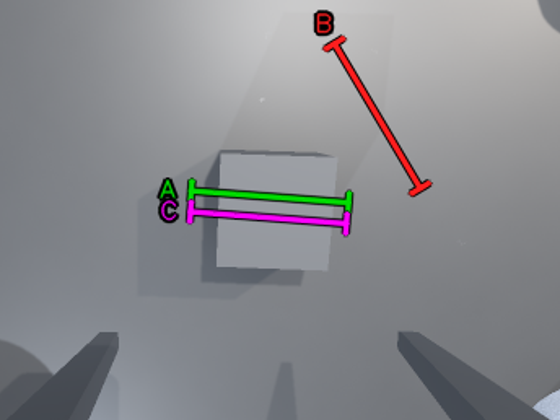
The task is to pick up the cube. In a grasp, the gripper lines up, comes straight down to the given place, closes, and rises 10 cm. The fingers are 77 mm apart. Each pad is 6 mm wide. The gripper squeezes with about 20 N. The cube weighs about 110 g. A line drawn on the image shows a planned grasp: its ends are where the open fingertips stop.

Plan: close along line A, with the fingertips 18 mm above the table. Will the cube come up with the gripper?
Yes
